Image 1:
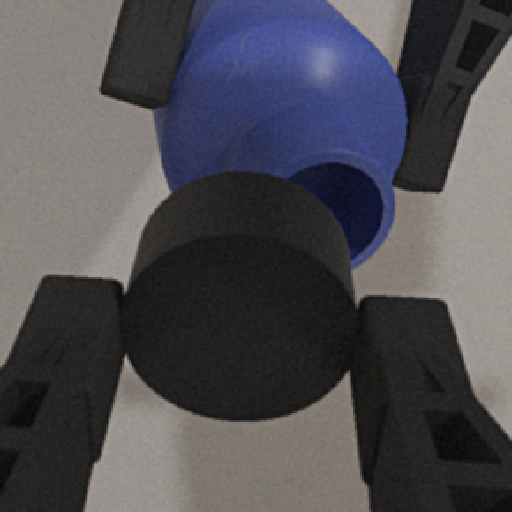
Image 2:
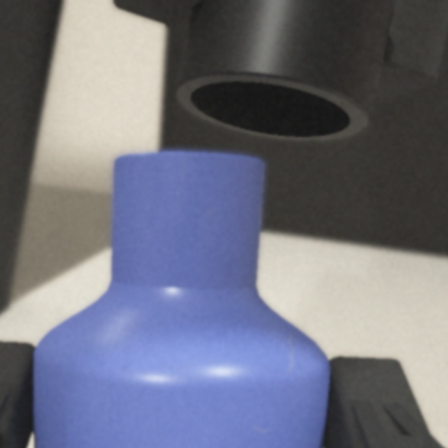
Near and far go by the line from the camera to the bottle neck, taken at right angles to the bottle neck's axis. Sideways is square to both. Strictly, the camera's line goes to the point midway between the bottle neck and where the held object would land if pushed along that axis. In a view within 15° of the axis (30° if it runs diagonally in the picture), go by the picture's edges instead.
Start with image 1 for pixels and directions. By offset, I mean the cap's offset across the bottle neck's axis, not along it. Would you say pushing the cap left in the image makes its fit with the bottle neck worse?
Yes

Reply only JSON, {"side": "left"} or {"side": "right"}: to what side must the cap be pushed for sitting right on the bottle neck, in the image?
{"side": "right"}

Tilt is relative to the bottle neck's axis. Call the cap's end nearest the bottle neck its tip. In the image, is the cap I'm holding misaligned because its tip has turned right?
Yes

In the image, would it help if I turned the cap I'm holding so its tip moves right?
No

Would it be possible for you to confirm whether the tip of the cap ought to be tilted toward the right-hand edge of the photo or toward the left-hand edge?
It ought to be tilted toward the left-hand edge.
